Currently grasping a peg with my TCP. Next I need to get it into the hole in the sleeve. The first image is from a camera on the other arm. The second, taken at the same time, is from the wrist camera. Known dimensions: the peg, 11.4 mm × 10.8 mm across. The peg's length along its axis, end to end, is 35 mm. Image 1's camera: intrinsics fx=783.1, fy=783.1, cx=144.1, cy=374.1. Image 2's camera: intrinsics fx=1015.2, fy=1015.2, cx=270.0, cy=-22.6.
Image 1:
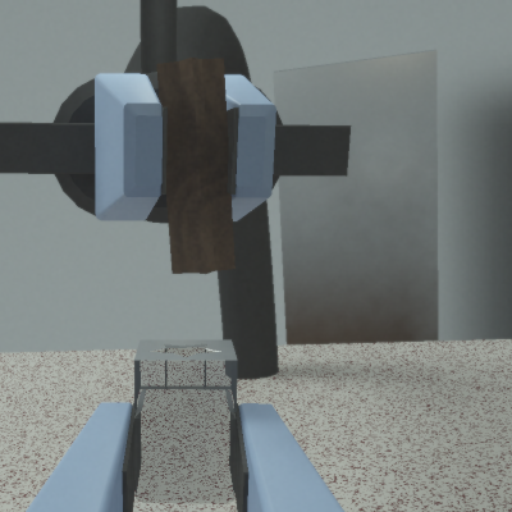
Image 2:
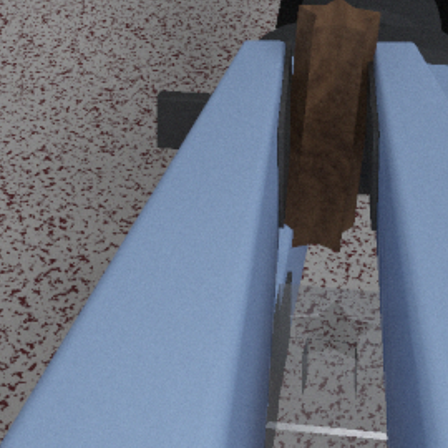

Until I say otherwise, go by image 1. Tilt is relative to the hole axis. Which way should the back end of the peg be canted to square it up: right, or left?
It should be canted right.

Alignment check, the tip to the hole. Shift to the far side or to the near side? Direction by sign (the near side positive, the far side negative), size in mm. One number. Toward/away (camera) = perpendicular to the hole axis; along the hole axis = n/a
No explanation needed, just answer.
-3.5

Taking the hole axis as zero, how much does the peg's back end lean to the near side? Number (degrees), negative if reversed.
+1.0

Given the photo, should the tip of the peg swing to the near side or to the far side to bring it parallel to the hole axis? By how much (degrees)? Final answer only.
1.0° to the near side
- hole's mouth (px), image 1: (185, 349)
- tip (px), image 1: (202, 270)
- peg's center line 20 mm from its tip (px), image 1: (195, 156)
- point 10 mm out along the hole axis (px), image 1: (185, 297)
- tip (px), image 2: (316, 230)
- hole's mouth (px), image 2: (332, 329)
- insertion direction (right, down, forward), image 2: [0.00, 0.92, 0.38]
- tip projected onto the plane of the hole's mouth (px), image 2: (314, 312)
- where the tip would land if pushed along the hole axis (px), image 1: (201, 353)
